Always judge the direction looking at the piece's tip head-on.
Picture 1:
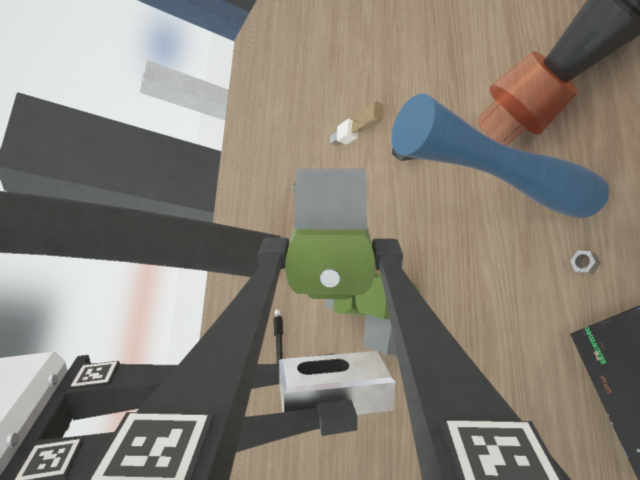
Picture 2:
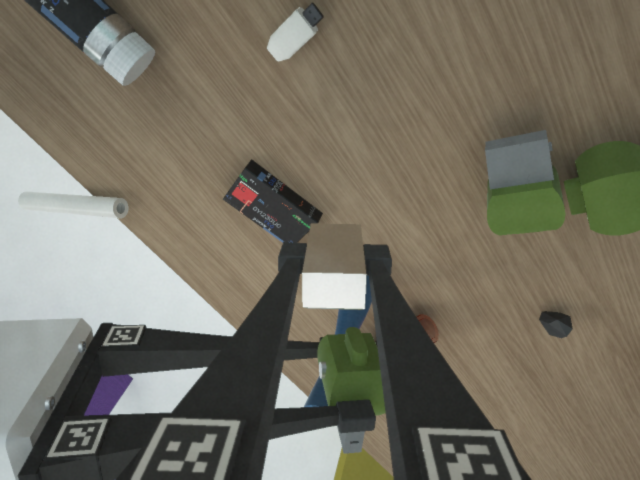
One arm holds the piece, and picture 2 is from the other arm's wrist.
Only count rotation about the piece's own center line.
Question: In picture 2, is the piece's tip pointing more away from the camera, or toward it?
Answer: Toward
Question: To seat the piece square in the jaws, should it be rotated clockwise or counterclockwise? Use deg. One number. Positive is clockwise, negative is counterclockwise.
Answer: 0
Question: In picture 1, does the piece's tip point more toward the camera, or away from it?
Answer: Away
